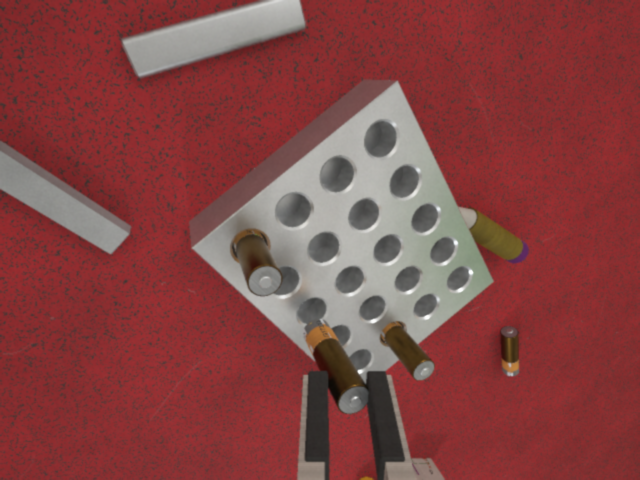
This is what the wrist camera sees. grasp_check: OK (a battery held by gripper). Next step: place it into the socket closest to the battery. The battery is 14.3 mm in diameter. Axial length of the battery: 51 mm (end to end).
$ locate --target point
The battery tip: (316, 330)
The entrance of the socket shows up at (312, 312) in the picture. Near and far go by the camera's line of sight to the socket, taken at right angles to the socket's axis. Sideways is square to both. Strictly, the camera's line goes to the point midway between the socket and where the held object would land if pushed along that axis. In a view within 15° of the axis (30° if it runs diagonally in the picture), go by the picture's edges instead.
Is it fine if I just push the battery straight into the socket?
No. Tilt the battery's back end 3.7 deg further from the camera, pivoting on its tip. Shift the battery 3 mm to the right. Then push it straight in.

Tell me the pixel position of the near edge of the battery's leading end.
(310, 320)

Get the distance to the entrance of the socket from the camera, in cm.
20.5 cm

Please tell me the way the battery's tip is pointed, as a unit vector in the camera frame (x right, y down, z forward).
[-0.31, -0.34, 0.89]

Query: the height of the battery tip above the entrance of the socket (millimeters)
14 mm

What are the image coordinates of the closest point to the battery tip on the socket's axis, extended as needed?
(321, 327)

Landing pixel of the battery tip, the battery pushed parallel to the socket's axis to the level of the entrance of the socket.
(307, 315)
